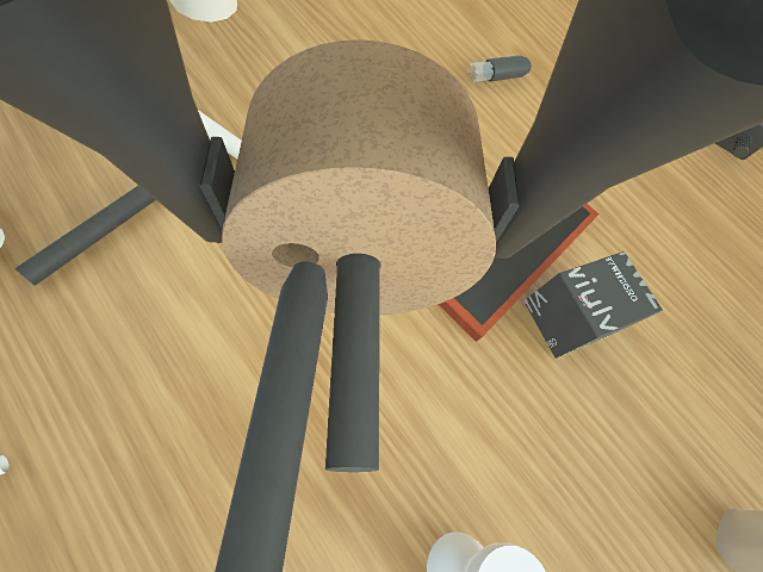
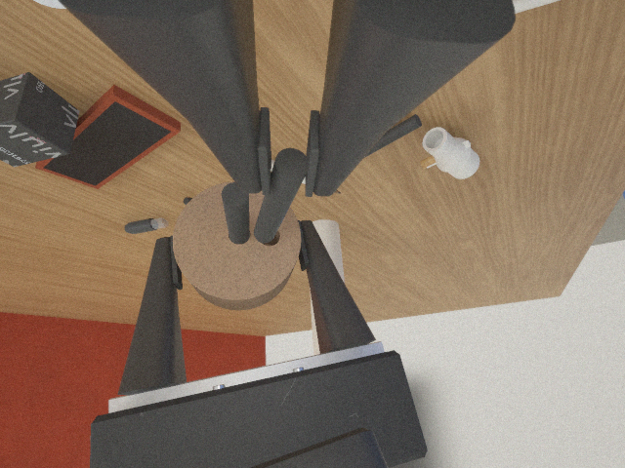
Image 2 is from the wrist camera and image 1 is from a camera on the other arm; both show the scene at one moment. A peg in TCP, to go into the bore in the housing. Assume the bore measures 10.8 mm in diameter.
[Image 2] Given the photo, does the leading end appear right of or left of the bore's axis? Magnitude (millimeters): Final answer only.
left, 3 mm
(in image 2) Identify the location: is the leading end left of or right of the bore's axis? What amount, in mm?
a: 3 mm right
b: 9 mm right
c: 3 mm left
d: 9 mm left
c
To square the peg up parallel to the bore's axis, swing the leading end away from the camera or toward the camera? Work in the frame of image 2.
toward
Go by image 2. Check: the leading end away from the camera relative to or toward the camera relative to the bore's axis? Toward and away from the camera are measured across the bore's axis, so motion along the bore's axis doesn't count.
toward
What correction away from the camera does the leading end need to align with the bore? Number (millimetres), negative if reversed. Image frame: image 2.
+2
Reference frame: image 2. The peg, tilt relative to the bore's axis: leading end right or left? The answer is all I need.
left
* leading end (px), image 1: (309, 270)
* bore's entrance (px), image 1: (295, 256)
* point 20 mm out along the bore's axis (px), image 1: (286, 336)
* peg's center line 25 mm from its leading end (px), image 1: (288, 376)
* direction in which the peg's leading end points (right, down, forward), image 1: [0.07, -0.85, 0.52]
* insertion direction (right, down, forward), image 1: [0.00, -0.88, 0.47]
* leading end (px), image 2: (263, 236)
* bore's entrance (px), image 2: (269, 235)
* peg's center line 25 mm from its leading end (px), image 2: (269, 219)
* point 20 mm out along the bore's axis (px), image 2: (271, 221)
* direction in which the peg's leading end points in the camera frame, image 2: [-0.25, 0.29, 0.92]
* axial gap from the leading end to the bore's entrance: 4 mm
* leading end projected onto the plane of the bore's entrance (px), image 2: (262, 239)
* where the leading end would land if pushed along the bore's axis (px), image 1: (310, 254)
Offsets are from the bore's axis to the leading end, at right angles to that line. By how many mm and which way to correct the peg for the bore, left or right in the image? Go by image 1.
3 mm left
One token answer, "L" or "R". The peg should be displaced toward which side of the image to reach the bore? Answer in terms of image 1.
L
